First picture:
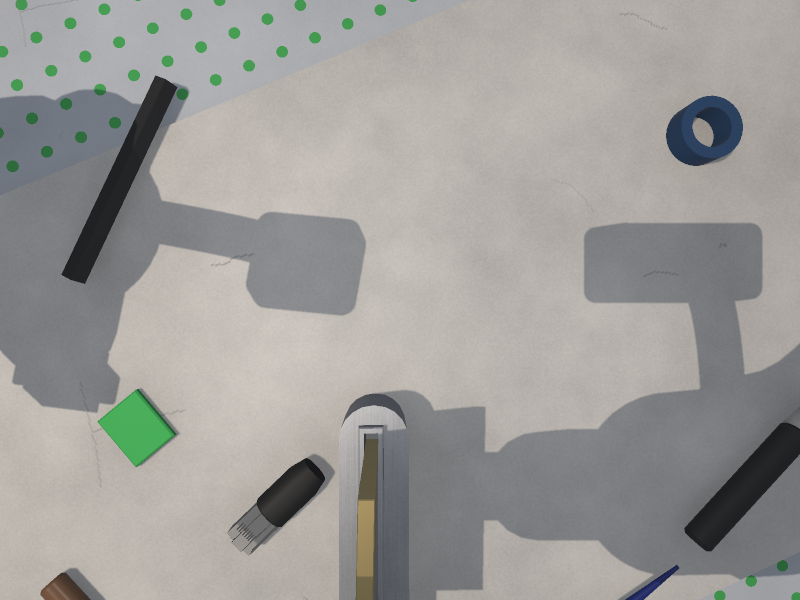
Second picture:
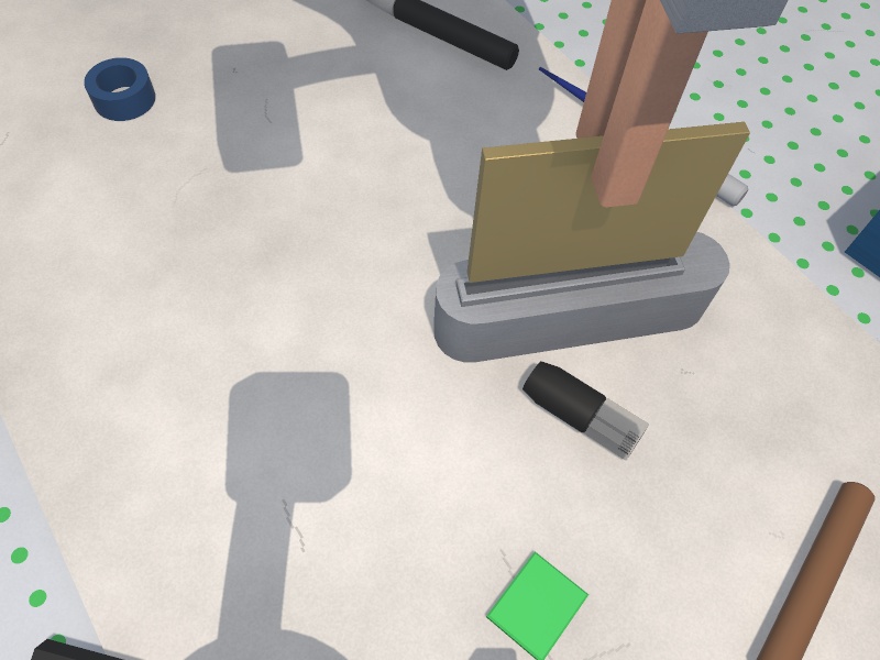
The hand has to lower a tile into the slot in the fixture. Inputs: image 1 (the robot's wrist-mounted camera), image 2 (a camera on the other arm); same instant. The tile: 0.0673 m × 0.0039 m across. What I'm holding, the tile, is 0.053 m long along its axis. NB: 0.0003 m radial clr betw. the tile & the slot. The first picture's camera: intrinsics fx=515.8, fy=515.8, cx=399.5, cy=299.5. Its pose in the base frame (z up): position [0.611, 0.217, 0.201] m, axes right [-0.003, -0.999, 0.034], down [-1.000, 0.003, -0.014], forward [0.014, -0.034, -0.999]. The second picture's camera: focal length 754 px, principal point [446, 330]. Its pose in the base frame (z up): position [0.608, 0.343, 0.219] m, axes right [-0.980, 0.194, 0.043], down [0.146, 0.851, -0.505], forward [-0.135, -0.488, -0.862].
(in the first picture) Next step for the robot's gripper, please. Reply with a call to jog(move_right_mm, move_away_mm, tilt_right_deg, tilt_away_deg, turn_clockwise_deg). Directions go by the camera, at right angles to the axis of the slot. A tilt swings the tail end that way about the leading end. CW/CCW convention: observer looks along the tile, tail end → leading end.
jog(0.1, -0.3, 0, 0, -1)
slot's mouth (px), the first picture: [371, 535]
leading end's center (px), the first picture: [370, 543]
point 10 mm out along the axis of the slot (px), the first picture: [370, 549]
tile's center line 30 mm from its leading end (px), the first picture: [367, 595]
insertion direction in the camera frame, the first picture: [-0.03, 0.01, 1.00]
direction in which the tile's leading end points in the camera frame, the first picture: [-0.03, 0.01, 1.00]
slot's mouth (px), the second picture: [572, 273]
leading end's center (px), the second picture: [576, 264]
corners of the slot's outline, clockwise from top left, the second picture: [463, 282], [673, 253], [677, 264], [466, 295]
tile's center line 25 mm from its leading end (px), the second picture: [594, 212]
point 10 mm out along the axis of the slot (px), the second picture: [578, 254]
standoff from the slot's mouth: 5.0 mm
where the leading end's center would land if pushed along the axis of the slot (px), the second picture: [573, 273]
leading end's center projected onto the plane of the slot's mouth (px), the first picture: [370, 536]
